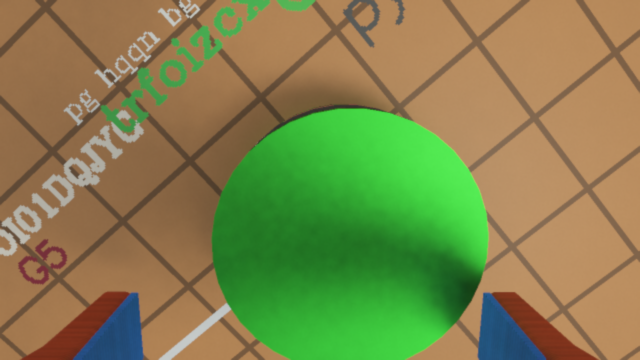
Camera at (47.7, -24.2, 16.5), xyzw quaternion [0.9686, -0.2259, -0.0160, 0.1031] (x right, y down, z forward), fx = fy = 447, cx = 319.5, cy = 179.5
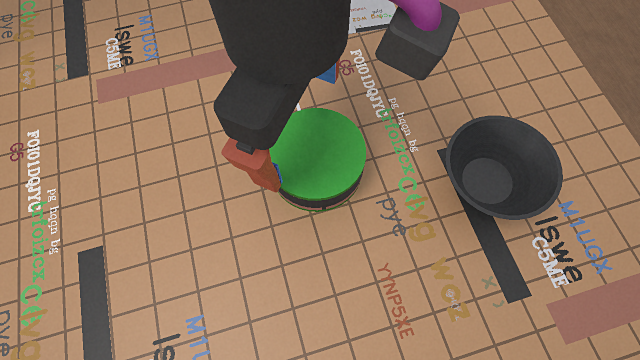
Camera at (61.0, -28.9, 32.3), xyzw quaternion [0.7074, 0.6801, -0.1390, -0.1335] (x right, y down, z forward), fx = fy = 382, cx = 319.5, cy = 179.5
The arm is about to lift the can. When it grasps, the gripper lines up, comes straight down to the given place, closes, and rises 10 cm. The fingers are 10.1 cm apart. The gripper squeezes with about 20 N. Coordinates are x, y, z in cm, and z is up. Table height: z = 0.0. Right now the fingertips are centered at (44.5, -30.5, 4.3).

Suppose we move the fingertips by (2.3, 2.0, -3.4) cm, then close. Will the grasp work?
Yes
